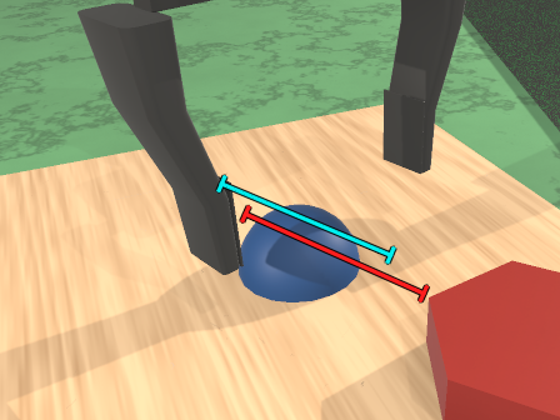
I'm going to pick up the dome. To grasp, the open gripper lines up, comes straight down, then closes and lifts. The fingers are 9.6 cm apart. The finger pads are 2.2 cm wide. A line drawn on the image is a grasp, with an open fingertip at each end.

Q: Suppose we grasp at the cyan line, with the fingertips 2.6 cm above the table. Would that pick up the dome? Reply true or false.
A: false
